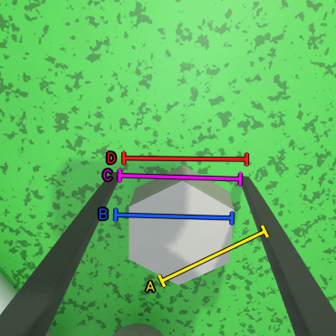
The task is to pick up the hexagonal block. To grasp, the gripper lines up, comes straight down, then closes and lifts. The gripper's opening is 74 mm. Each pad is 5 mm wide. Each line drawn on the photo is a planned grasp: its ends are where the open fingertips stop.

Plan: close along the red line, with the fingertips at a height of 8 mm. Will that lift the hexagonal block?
No.
